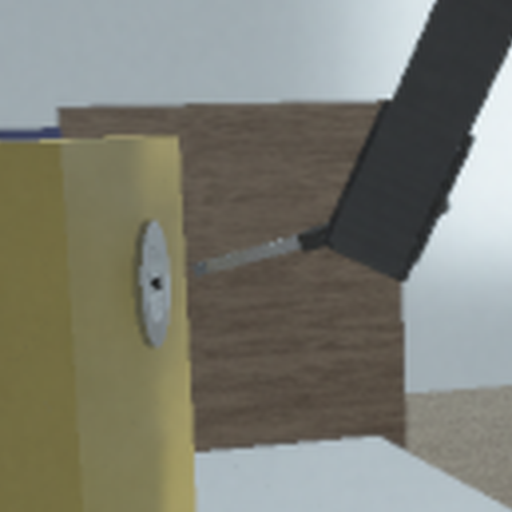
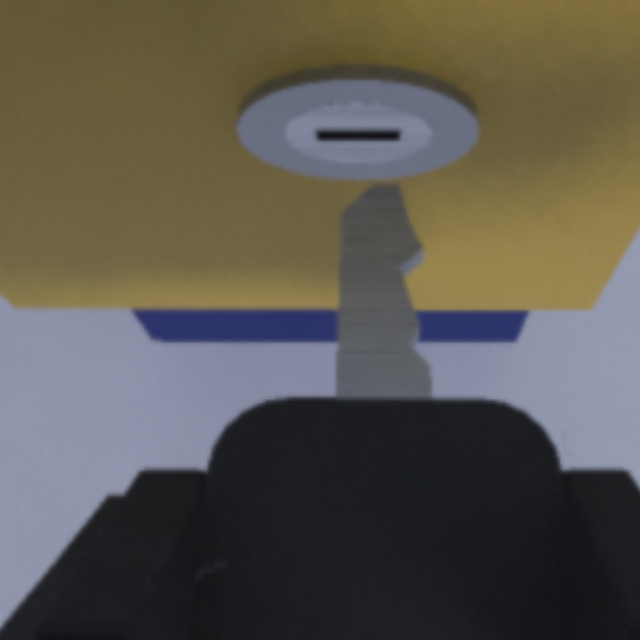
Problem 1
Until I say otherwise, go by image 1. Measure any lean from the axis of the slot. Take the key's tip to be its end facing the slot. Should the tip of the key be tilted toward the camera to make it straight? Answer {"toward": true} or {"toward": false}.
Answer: {"toward": true}

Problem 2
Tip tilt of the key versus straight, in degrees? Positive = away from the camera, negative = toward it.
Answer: +2°

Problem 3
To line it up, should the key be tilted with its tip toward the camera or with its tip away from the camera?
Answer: Tilt it 2° with its tip toward the camera.

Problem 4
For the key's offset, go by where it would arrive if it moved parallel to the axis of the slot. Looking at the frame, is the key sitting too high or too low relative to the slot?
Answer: Too high

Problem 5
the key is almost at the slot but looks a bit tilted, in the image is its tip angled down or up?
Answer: its tip is angled down.

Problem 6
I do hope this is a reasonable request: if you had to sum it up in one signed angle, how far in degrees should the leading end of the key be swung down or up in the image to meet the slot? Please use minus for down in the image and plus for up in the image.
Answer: +14°

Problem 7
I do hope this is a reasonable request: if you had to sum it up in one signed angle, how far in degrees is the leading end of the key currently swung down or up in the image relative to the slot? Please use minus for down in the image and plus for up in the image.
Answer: -14°

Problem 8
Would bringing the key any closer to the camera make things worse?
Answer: No
